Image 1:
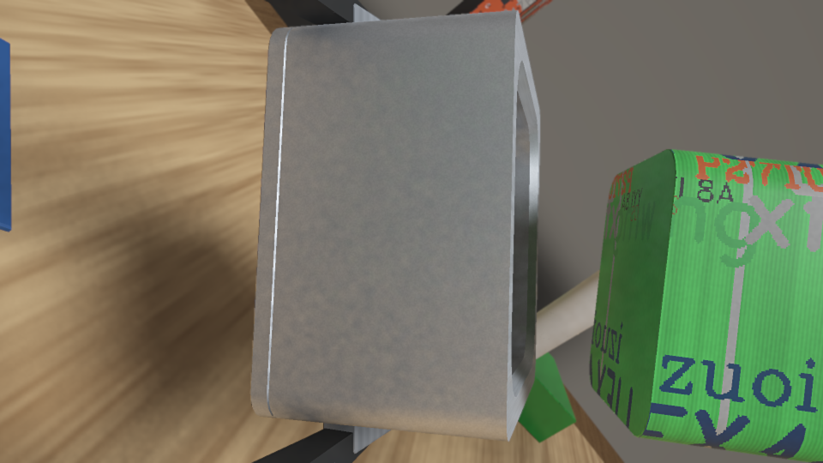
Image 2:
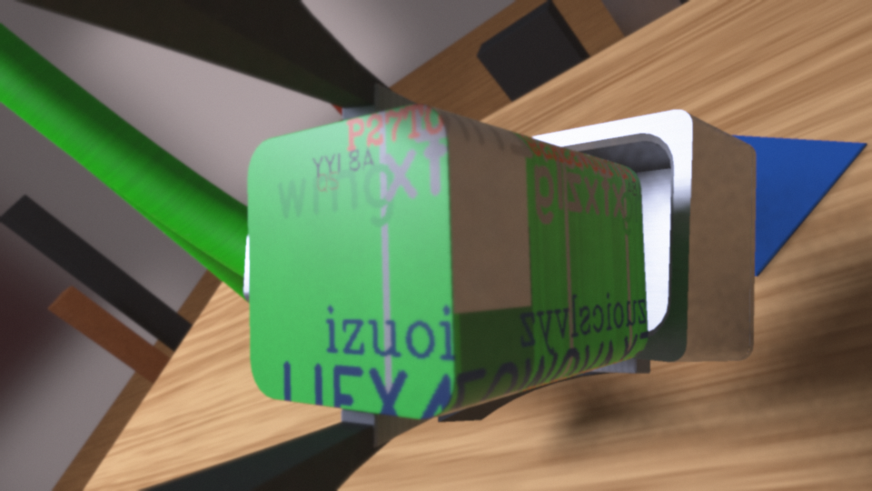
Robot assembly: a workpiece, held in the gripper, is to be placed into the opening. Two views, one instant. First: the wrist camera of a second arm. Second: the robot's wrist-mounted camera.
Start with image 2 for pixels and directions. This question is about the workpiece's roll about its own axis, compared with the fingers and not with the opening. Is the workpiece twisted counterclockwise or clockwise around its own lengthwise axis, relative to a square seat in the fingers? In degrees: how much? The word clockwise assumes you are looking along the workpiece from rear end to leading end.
Counterclockwise, 2°
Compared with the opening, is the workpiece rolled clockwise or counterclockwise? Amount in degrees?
Counterclockwise, 2°
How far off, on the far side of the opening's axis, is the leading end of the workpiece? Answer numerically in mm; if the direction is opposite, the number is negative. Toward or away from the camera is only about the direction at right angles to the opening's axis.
-7.2
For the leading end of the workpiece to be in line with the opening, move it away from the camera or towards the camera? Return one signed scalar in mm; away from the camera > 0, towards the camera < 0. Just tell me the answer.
7.2
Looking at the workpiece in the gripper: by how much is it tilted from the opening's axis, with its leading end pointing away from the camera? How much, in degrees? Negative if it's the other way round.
11
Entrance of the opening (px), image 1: [527, 234]
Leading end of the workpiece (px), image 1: [624, 285]
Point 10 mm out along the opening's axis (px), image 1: [576, 235]
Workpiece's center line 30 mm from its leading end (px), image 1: [771, 303]
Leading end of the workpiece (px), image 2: [555, 263]
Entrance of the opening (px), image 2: [581, 237]
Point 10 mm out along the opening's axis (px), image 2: [561, 233]
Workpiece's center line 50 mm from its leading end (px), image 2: [451, 263]
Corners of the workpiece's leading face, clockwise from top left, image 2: [476, 183], [640, 161], [650, 361], [482, 352]
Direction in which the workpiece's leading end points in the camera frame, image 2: [0.61, 0.03, 0.79]
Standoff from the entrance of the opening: 19.8 mm
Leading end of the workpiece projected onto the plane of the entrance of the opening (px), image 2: [595, 269]
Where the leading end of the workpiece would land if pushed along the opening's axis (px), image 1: [528, 282]
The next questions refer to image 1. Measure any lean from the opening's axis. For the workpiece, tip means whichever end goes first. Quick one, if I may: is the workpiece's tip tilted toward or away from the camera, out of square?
Toward
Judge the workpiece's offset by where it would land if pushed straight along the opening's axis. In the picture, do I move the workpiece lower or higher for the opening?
Move it higher in the picture.
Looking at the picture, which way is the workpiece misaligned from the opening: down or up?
Down
